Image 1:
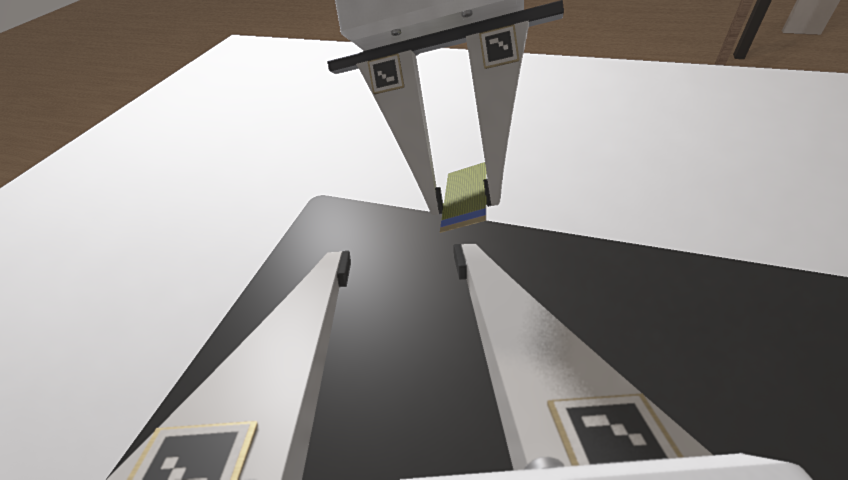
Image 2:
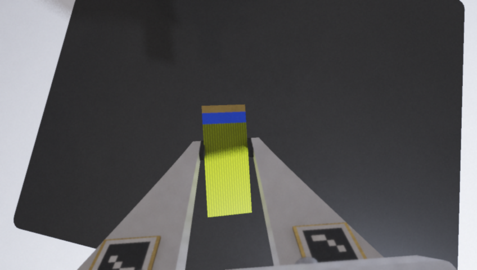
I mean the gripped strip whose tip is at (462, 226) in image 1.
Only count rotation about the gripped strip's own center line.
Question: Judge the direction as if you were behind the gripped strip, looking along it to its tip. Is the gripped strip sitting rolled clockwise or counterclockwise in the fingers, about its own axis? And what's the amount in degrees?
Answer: 8.2 deg clockwise
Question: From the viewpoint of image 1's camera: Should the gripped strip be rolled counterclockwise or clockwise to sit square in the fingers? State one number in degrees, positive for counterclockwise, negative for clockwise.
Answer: -8.2
